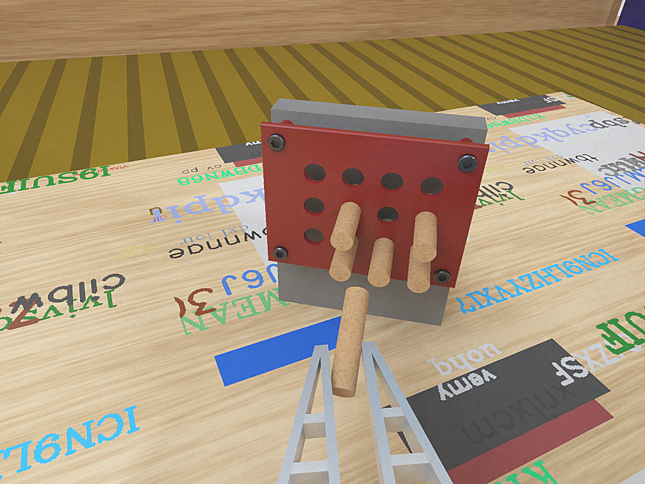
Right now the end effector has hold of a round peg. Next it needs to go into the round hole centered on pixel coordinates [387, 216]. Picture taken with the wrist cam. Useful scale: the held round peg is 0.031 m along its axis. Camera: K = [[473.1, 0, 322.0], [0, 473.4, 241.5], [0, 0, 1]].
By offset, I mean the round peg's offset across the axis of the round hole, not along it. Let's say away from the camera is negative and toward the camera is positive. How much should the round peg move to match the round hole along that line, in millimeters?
+10.1 mm
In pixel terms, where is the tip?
(357, 292)
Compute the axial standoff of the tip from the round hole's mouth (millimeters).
30.1 mm
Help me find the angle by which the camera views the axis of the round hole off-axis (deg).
32°
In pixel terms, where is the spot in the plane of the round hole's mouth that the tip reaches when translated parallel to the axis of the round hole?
(369, 237)
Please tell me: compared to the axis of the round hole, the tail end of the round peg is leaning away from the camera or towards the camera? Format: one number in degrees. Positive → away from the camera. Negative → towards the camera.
+18
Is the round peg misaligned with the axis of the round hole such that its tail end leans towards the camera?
no
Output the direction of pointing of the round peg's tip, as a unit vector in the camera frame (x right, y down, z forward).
[0.18, -0.80, 0.57]
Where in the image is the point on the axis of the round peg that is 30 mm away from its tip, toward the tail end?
(342, 389)
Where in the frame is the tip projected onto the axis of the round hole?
(378, 270)
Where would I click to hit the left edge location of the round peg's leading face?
(345, 290)
